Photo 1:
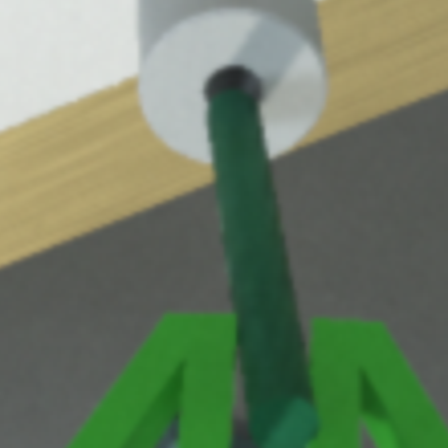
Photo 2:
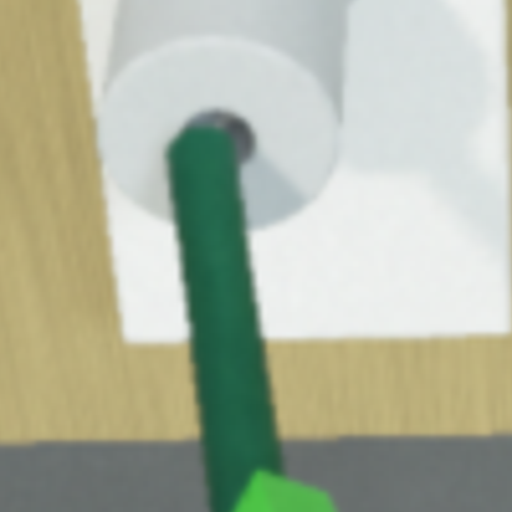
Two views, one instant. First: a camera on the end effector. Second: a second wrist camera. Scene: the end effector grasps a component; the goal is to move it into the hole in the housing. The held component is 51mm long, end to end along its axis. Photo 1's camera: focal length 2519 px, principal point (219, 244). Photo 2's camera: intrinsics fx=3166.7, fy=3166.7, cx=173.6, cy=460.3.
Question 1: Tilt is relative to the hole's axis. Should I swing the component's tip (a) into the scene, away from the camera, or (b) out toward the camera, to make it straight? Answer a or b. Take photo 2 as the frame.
a
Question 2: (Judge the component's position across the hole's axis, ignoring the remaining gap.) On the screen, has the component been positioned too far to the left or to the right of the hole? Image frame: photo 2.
It has been positioned too far to the left.
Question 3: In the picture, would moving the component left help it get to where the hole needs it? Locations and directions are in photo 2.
No
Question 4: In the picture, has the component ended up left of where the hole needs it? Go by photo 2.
Yes
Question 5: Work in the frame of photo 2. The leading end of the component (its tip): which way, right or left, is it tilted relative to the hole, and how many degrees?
Left, 10°
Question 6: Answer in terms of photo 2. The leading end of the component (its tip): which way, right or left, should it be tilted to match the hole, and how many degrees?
Right, 10°
